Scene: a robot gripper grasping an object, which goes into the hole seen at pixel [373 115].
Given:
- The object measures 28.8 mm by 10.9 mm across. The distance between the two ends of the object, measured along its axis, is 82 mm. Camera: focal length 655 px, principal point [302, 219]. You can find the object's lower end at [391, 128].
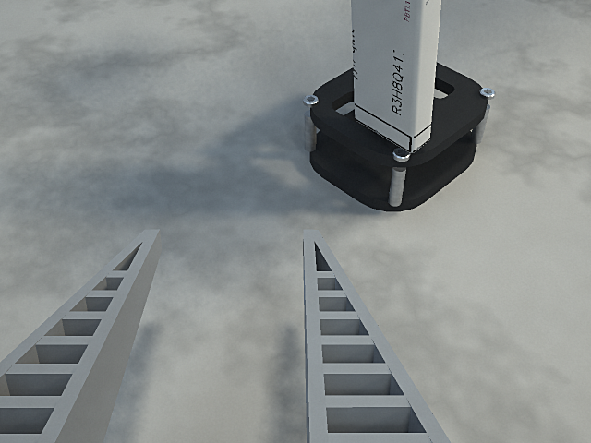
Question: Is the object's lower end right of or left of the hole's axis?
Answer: Right
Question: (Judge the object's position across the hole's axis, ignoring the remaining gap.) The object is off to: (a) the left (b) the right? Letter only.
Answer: b
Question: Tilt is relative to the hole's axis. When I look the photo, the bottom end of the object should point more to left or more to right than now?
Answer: left
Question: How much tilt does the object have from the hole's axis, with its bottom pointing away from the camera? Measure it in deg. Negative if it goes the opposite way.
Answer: 5
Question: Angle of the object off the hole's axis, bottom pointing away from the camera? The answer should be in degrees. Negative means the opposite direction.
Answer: 5
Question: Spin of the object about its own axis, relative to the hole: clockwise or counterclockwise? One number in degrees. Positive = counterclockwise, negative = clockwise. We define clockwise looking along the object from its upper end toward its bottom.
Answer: -2
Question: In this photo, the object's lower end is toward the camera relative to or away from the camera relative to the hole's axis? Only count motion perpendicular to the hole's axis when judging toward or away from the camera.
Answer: Toward
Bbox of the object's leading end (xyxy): [352, 104, 432, 155]
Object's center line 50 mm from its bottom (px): [394, 7]
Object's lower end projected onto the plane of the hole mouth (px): [390, 140]
